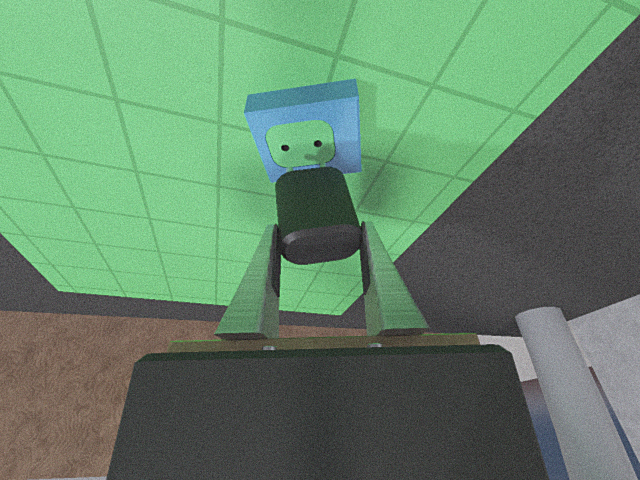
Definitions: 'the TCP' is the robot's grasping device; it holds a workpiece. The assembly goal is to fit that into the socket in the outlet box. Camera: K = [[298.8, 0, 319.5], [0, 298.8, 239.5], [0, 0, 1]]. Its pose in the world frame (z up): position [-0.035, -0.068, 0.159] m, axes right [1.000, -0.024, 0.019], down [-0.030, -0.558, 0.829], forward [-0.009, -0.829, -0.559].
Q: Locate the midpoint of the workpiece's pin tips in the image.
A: [306, 167]

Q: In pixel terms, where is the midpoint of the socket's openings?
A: [301, 145]

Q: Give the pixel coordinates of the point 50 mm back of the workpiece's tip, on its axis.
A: [319, 234]

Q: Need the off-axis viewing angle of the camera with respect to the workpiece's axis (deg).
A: 37.1 deg

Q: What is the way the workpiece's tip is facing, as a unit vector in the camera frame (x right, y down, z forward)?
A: [-0.15, -0.76, 0.63]

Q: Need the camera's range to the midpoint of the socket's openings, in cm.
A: 17.9 cm

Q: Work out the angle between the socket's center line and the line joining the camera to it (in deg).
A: 38.6 deg

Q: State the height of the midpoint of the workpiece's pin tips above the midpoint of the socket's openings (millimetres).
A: 13.3 mm

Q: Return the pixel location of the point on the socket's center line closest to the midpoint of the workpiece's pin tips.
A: [301, 161]

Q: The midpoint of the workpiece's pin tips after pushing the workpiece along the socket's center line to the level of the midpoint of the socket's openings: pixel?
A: [306, 151]

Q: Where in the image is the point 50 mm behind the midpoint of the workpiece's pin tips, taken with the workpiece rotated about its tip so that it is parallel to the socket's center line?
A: [305, 242]

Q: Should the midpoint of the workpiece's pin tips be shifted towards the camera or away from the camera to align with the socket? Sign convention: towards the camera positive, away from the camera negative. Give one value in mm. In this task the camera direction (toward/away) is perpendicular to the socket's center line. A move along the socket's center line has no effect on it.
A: 4.0

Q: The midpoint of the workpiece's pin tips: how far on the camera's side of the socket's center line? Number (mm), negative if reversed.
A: -4.0

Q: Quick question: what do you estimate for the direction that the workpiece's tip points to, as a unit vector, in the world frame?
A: [-0.13, -0.09, -0.99]

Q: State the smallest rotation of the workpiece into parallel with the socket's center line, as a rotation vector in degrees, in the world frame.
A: [5, -8, 0]

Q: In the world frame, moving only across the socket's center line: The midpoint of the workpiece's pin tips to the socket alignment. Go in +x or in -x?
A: -x

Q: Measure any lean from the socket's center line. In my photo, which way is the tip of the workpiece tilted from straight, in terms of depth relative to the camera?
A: Away from the camera

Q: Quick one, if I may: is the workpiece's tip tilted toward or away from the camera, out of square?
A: Away

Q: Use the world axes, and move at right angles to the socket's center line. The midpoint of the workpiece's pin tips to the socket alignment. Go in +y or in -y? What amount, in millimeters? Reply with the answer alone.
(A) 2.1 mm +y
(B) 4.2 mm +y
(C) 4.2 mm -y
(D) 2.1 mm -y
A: B

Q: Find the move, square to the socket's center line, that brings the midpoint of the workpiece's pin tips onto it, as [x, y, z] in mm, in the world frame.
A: [-2.8, 4.2, 0.0]

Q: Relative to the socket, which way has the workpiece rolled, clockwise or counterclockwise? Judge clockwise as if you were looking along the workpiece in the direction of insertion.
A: clockwise

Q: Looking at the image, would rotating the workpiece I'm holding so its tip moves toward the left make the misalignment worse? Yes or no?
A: Yes

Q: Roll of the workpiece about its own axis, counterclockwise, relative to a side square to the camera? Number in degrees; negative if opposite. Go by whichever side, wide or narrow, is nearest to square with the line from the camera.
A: -5.4
